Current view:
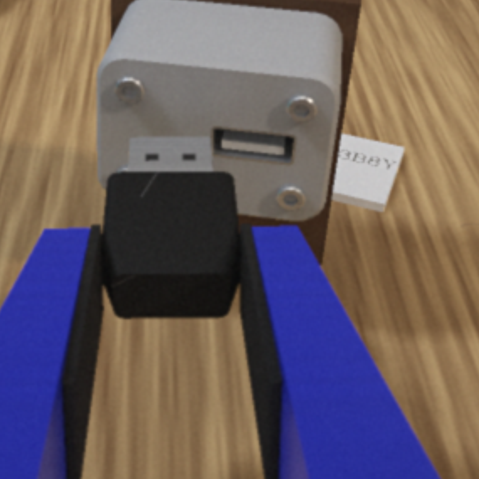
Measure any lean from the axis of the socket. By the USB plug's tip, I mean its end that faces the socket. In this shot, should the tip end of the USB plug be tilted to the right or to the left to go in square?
It should be tilted to the right.
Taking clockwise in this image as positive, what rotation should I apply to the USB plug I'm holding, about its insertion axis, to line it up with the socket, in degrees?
+2°
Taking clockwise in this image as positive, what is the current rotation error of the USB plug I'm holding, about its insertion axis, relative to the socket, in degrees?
-2°
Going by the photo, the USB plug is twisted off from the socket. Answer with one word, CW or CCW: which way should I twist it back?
CW
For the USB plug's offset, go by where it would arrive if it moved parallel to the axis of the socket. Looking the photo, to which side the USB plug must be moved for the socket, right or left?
Right
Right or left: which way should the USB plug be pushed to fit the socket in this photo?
It should be pushed to the right.
